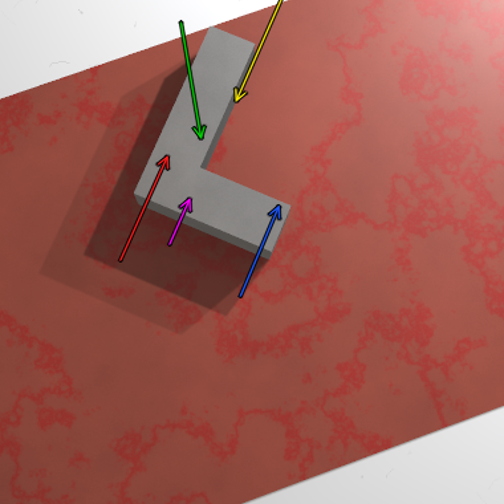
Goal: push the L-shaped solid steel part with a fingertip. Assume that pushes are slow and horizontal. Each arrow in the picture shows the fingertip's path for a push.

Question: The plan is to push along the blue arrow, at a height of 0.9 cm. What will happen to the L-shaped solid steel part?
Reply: It slides, and turns counterclockwise by about 25° (seen from above).
